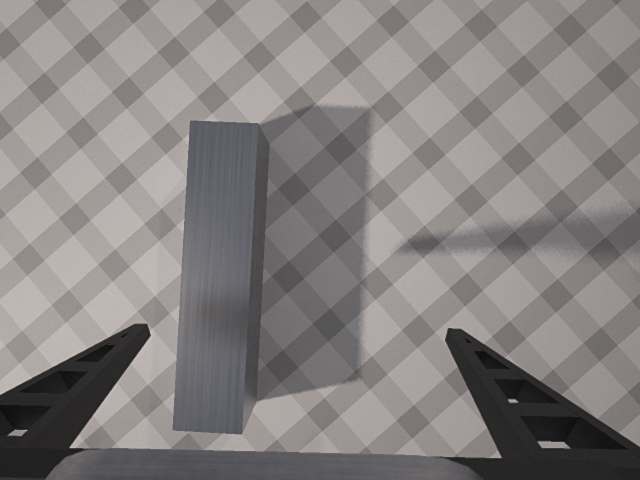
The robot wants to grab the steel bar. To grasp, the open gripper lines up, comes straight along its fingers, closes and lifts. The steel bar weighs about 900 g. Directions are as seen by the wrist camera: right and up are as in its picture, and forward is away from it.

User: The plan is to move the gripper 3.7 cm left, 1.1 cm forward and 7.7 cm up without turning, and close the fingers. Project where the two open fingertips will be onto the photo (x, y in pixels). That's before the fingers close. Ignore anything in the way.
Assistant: (75, 131) and (340, 132)

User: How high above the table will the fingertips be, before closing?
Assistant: 4.0 cm

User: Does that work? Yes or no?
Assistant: No

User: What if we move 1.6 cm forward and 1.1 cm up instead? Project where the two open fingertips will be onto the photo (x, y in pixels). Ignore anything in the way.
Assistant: (172, 291) and (428, 294)

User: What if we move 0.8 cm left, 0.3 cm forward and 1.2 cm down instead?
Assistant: (132, 359) and (419, 364)

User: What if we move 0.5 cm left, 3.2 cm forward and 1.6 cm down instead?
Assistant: (179, 340) and (403, 344)

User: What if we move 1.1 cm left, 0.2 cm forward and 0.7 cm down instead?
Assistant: (123, 347) and (414, 352)
